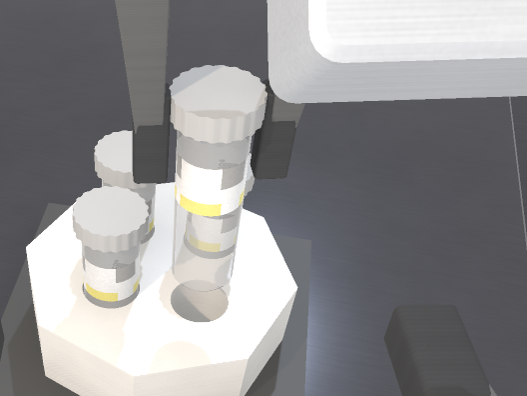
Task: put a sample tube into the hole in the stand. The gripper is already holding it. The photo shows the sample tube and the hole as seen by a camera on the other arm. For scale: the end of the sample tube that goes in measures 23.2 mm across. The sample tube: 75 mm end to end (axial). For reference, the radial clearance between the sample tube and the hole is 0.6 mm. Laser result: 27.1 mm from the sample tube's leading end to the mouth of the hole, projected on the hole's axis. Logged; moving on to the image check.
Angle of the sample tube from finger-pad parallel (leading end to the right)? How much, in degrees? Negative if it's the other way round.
1.2

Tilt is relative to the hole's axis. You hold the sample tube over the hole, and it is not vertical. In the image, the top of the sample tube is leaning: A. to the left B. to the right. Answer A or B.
A

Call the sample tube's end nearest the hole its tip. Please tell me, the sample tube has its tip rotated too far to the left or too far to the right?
Too far to the right.

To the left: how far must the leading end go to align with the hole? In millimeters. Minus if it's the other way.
-0.5

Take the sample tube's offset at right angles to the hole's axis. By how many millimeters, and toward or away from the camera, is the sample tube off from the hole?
9.9 mm toward the camera.

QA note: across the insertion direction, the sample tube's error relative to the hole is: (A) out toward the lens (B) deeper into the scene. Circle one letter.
A

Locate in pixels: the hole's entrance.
(199, 300)

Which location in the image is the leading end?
(202, 270)

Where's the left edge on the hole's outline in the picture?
(170, 296)

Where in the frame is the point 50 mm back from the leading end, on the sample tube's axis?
(211, 160)

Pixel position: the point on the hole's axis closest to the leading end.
(206, 253)

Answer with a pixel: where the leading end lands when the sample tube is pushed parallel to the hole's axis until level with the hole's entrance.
(195, 318)

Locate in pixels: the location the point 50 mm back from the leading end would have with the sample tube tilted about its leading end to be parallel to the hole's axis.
(217, 160)

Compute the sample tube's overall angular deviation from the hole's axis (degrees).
2.0°
